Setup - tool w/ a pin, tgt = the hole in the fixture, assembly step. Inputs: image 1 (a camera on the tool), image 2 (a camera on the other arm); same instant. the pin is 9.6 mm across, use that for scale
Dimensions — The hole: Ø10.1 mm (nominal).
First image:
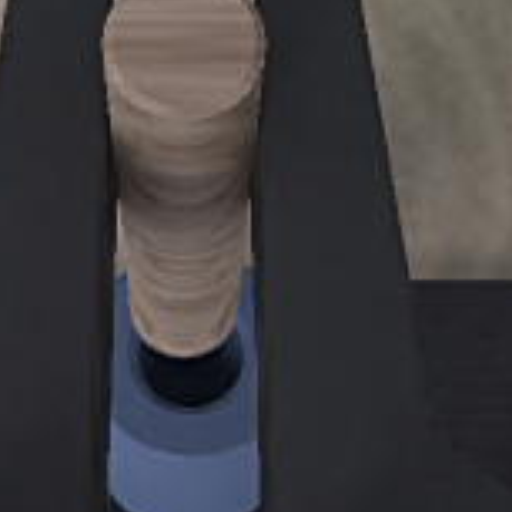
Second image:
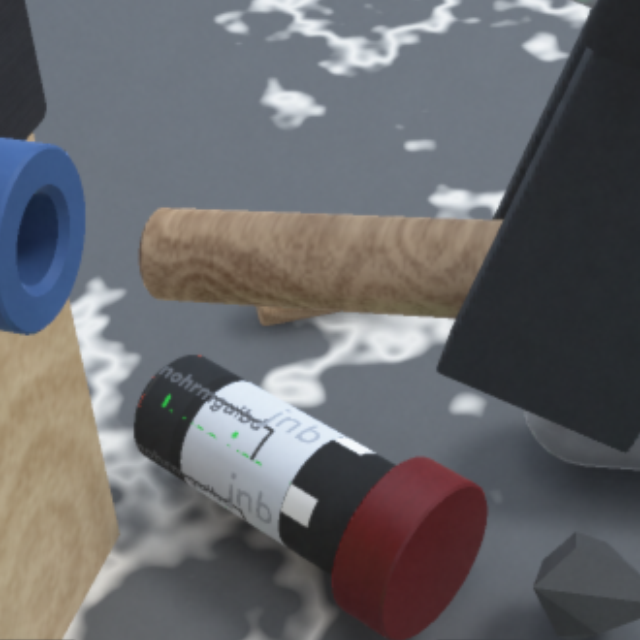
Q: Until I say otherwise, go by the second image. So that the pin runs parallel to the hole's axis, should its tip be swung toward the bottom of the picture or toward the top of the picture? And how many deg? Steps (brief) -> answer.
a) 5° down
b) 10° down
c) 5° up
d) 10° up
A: Tip at [157, 253]
30 mm back along its center line: [438, 267]
If it were straight, that would be at [440, 296]
The difference has a component of 27.5 px toward the top of the picture
At about 10.37 px/mm, that's 27.5 / 10.37 = 2.7 mm
Its tail end leans asin(2.7 / 30) = 5° that way, so its tip points toward the bottom of the picture
So: c
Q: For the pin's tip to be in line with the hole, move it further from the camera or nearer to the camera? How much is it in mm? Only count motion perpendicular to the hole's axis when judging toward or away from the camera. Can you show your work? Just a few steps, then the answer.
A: The second image: tip at [157, 253], hole at [44, 240]
The first image: tip at [184, 304], hole at [191, 352]
Let g be the gap along the axis, d the offset away from the second image's camera, and s the offset downward in the second image
s ≈ -0.4 mm
In the second image it looks 11.7 mm out along the axis: 0.89 g + 0.45 d = 11.7
In the first image it looks -0.7 mm across the axis (right is positive): -0.78 d + 0.63 s = -0.7
Solving: g = 12.9 mm, d = 0.6 mm
So: Nearer, 0.6 mm
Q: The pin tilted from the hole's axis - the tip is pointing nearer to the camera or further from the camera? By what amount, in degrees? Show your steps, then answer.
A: If it were straight, the pin would be seen about 68° from end-on
It's seen about 64° from end-on
Its tail end leans 68 - 64 = 4° nearer to the camera, so its tip points further from the camera
So: Further, 4°
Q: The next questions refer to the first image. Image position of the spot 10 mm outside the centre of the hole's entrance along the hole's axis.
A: [191, 315]
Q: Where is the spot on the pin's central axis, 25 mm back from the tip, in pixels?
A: [184, 225]
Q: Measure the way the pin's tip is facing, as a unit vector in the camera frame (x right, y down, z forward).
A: [0.00, 0.38, 0.93]
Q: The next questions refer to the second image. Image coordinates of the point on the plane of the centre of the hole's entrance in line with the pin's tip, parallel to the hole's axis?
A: [47, 236]
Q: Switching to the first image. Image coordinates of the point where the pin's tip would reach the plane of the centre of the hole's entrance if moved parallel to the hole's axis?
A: [183, 351]
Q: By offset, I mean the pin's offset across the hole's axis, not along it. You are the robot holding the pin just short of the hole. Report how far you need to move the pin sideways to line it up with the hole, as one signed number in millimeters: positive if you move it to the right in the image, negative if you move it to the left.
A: +0.7 mm
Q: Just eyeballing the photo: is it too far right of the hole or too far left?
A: It's too far left.
